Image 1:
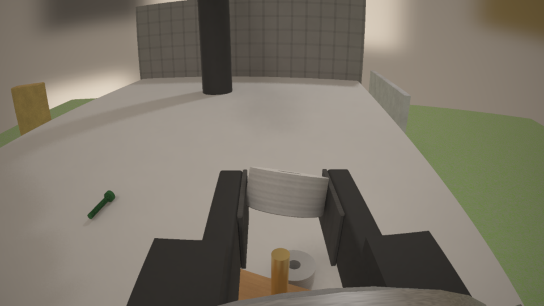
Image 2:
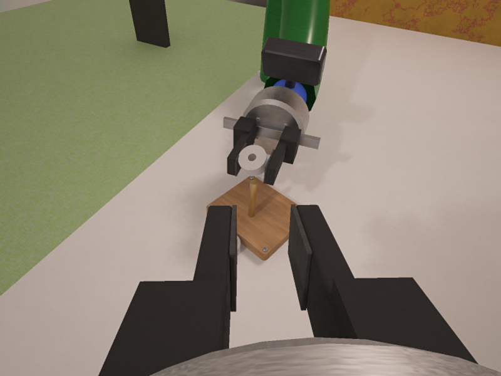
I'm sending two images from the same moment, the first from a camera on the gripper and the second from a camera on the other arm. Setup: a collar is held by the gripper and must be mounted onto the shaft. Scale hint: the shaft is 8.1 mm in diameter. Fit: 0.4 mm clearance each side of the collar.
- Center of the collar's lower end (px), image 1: (283, 208)
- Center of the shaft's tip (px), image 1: (280, 254)
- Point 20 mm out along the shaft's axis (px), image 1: (281, 217)
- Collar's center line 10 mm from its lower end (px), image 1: (287, 182)
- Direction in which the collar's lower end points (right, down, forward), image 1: [-0.15, 0.99, -0.02]
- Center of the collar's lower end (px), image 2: (255, 163)
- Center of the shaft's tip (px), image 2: (253, 182)
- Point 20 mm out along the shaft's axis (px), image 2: (254, 168)
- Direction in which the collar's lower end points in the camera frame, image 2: [0.23, 0.40, 0.88]
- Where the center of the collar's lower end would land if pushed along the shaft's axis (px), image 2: (253, 181)
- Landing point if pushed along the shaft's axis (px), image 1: (282, 257)
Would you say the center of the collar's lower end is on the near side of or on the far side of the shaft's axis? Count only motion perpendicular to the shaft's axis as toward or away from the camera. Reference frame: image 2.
Far side
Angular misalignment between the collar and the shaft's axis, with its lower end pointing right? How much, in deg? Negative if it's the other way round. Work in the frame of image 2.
15
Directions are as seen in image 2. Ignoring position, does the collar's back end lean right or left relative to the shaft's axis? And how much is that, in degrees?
15° left
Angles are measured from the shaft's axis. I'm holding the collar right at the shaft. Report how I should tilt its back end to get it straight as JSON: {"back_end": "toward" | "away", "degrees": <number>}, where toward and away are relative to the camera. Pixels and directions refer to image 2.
{"back_end": "away", "degrees": 22}
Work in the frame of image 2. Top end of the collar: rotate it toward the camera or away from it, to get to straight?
Away
